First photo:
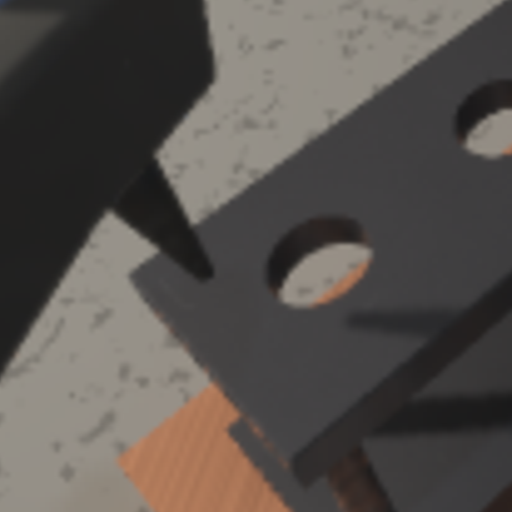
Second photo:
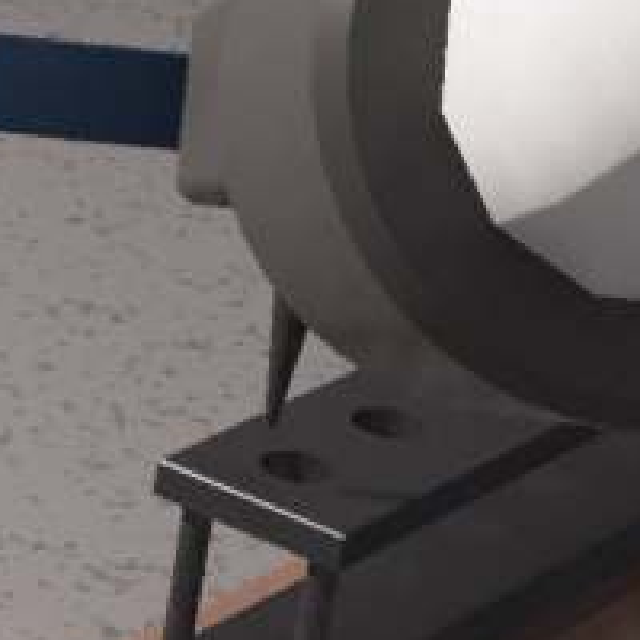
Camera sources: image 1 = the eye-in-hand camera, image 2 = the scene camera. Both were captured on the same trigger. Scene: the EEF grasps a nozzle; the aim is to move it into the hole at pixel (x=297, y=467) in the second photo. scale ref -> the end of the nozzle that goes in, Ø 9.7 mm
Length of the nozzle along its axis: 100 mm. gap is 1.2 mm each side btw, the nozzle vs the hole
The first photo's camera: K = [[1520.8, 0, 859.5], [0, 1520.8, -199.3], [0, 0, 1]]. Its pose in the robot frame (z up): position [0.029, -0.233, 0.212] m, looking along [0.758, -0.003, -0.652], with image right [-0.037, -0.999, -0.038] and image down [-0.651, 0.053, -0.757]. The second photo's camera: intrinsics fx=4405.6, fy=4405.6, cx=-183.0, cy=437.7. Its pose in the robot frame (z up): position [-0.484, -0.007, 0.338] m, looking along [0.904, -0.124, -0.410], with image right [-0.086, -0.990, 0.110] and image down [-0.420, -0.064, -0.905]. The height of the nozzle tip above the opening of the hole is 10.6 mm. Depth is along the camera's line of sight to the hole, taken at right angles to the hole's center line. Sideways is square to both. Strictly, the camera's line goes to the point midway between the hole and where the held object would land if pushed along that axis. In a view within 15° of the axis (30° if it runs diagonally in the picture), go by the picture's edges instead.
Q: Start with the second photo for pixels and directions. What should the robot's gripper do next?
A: Tilt the nozzle's back end 7 degrees to the far side, pivoting on its tip. Move the nozzle 5.2 mm right and 9.6 mm to the far side. Then slide it straight in.
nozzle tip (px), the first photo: [205, 273]
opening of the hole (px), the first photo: [318, 259]
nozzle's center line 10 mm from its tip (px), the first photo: [170, 231]
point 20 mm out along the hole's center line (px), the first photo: [268, 155]
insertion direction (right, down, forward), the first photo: [0.04, 0.76, 0.65]
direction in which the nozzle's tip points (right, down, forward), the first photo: [0.04, 0.67, 0.75]
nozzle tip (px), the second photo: [270, 424]
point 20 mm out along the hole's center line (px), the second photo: [317, 350]
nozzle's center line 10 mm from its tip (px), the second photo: [281, 368]
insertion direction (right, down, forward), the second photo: [-0.11, 0.91, 0.41]
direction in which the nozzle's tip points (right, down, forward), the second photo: [-0.11, 0.84, 0.52]
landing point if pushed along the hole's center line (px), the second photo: [259, 486]
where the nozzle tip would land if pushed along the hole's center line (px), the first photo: [235, 325]
